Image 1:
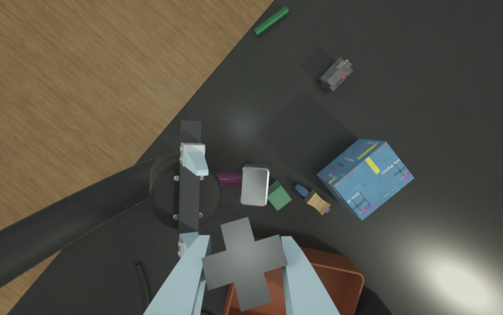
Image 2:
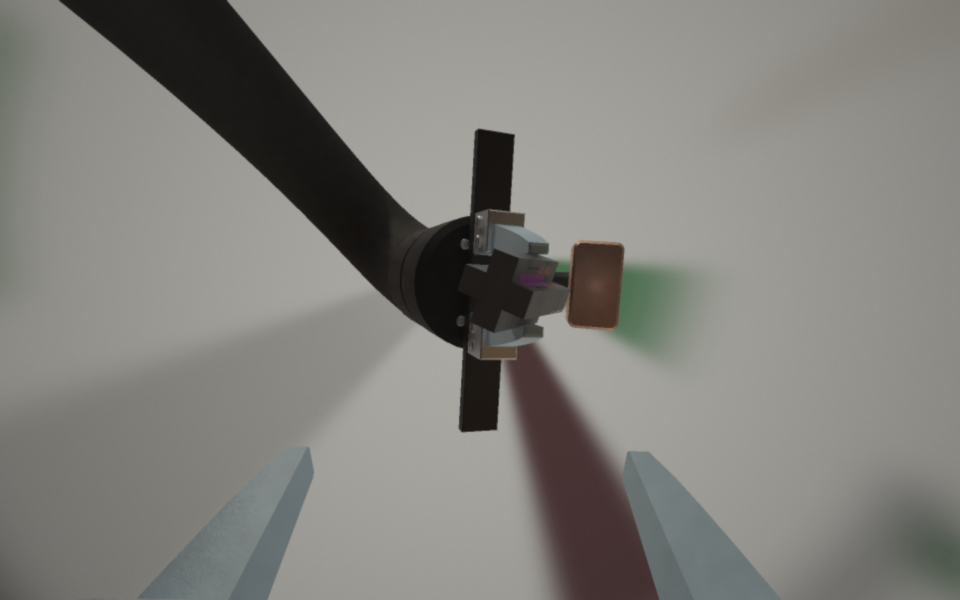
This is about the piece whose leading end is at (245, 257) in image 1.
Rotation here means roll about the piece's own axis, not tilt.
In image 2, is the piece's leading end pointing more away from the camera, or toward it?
Toward
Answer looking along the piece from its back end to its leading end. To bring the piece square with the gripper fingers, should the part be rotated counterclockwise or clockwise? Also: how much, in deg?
Clockwise, 17°
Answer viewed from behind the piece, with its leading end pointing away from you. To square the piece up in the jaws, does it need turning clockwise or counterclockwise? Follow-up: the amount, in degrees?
Clockwise, 17°
